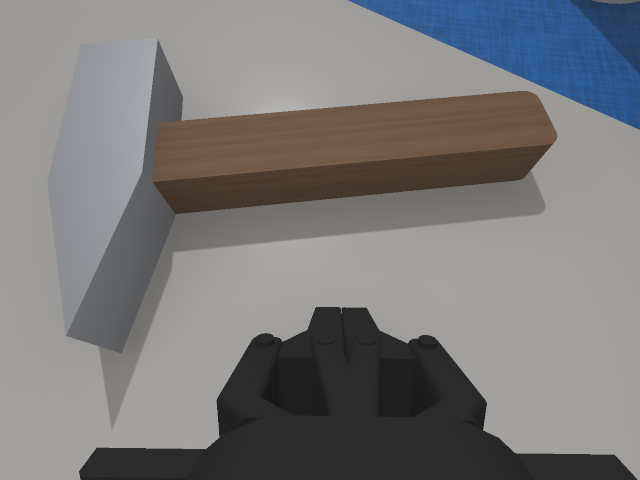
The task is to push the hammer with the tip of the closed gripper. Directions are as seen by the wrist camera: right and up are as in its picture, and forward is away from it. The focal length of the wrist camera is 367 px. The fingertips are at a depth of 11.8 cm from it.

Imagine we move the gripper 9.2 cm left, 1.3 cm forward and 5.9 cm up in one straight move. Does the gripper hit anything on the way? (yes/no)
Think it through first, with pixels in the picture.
Path of the gripper's tip: (340, 334) to (81, 160)
Height above the table: 1.0 cm to 2.4 cm
After 5.7 cm, a finger hits the hammer at (93, 276).
Answer: yes
